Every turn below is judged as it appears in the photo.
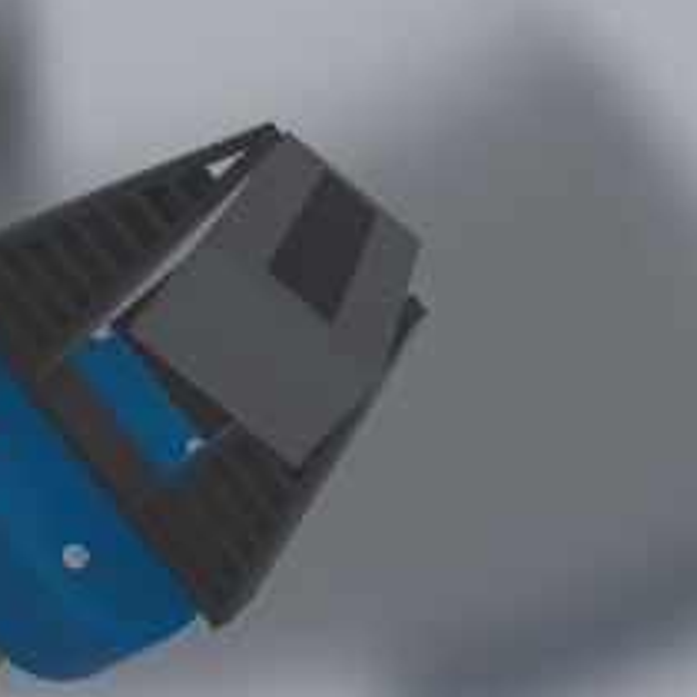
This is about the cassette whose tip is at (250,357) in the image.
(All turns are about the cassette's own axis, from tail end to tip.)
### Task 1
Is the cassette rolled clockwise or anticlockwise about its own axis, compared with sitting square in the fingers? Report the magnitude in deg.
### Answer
9° anticlockwise
